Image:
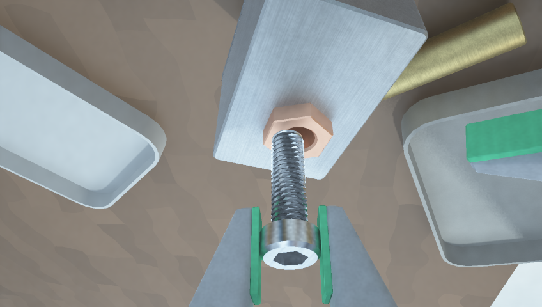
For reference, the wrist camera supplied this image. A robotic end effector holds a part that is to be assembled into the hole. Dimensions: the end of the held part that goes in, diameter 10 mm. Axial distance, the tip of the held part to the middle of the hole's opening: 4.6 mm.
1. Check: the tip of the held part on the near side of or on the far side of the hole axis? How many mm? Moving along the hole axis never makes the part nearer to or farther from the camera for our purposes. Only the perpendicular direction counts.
6 mm to the near side
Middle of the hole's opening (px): (297, 140)
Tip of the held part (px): (287, 139)
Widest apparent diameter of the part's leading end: 31 px
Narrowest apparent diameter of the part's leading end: 20 px
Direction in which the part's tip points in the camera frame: [-0.01, -0.78, 0.63]
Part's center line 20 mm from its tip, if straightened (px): (288, 193)
